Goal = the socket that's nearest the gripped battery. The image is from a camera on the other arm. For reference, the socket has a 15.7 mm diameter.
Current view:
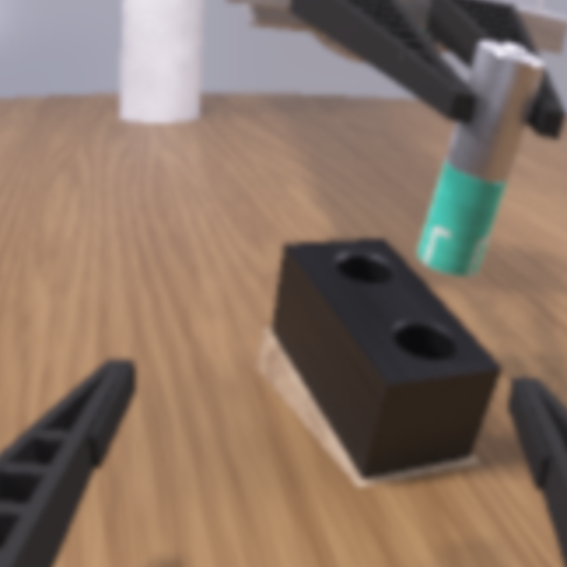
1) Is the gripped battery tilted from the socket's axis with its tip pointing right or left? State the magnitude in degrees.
3 degrees left
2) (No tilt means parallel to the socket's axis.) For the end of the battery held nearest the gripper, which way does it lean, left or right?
right
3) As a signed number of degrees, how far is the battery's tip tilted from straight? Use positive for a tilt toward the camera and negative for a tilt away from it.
+5°
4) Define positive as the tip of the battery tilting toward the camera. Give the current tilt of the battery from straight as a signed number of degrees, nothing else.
5
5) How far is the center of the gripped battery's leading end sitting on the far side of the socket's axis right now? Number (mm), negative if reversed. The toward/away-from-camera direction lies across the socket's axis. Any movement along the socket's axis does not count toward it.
-0.2
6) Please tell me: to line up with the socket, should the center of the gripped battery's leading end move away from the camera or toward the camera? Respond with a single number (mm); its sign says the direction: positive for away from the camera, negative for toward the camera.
0.2
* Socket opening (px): (425, 339)
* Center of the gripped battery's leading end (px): (447, 262)
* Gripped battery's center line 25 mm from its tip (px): (479, 161)
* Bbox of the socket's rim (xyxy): [394, 321, 457, 359]
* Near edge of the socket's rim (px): (421, 357)
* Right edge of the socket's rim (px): (457, 348)
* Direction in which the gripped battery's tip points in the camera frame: [-0.20, 0.79, 0.57]
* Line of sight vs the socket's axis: 58 degrees
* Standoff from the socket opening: 21.6 mm
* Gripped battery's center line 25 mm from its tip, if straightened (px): (473, 162)
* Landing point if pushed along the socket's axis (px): (426, 340)
